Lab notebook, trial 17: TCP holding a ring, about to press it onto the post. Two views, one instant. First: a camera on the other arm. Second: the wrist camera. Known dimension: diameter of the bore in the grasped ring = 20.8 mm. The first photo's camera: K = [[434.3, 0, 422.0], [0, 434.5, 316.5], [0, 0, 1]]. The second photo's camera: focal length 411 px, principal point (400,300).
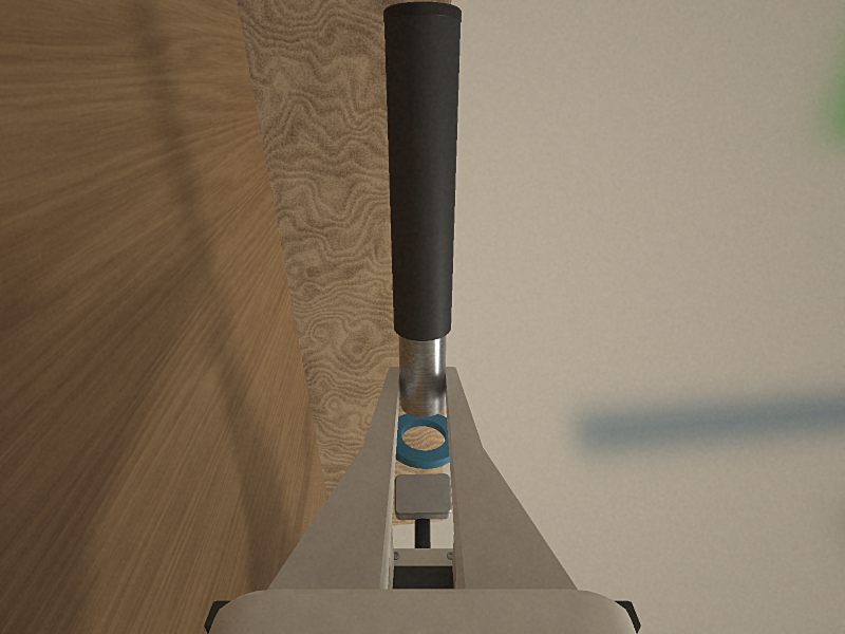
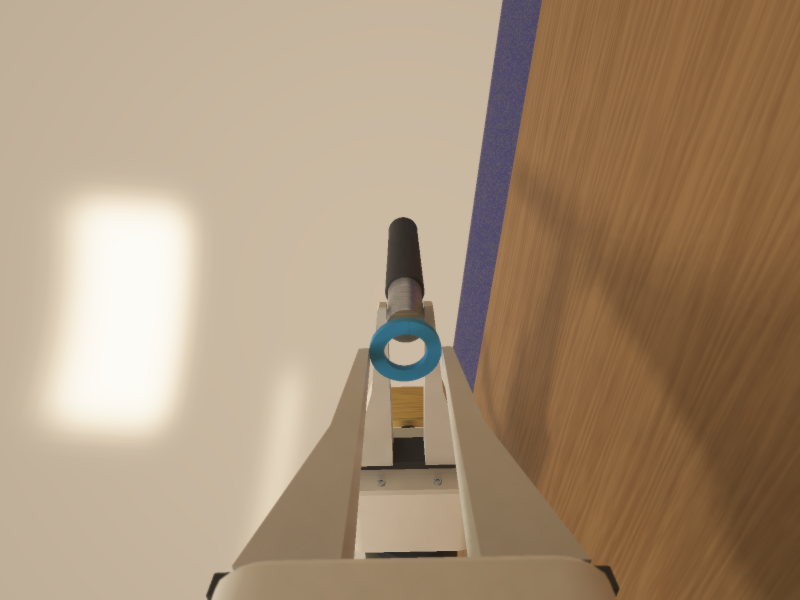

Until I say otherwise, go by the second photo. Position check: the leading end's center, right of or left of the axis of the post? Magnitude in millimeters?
Left, 0.6 mm
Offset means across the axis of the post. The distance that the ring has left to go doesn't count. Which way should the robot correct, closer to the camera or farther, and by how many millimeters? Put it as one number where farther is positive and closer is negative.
-1.8 mm
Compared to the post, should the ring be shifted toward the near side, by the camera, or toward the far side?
Toward the near side, 1.8 mm.
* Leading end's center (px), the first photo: (423,434)
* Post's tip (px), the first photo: (422,403)
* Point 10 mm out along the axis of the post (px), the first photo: (422,420)
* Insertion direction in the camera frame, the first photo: [0.00, -0.90, -0.43]
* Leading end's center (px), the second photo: (405,348)
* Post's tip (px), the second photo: (405,326)
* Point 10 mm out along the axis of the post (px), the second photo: (406,337)
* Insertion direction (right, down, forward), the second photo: [0.00, -0.48, 0.88]
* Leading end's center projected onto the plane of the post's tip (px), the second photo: (404,329)
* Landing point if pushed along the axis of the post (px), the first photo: (423,405)
